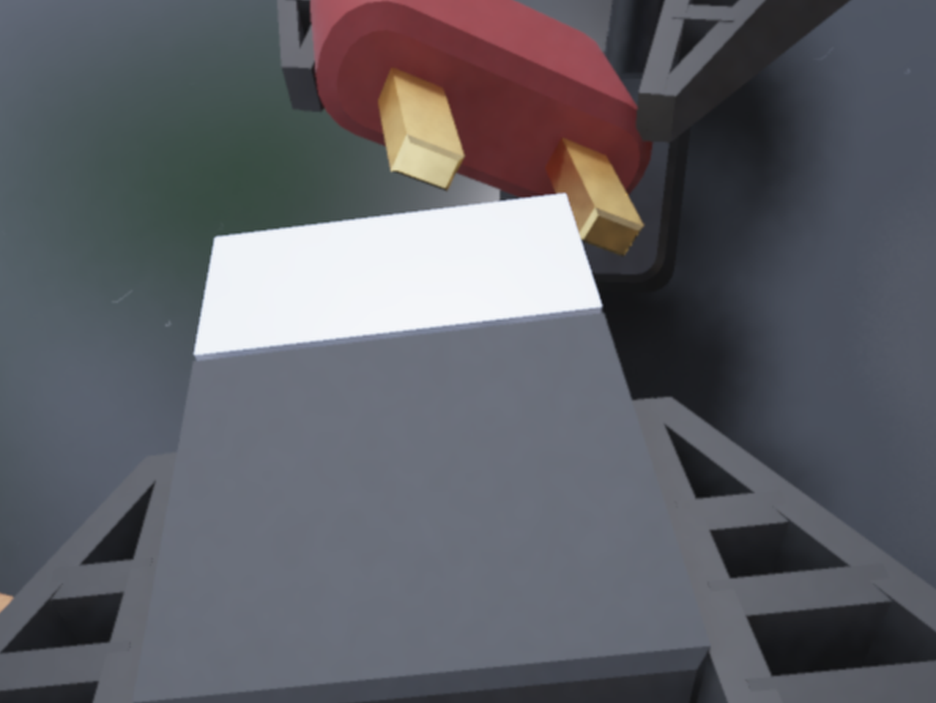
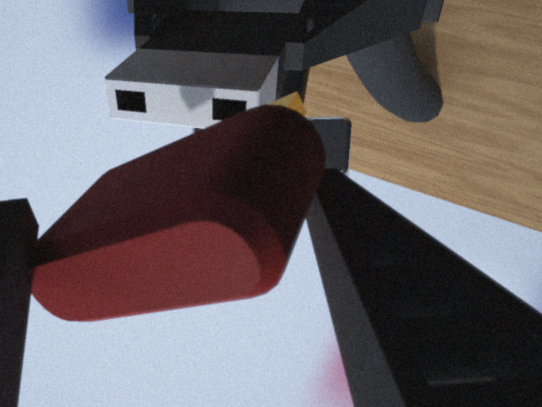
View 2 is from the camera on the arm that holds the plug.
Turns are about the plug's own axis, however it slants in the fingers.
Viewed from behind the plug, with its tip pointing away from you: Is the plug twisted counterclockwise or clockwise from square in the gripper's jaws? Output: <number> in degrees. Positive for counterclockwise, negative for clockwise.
28
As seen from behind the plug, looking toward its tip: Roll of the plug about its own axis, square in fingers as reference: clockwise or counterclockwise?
counterclockwise
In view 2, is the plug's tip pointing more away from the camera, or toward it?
away
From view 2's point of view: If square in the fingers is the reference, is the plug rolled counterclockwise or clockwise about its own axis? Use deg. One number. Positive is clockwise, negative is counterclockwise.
-28
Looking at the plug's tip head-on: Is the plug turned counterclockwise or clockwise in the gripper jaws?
clockwise
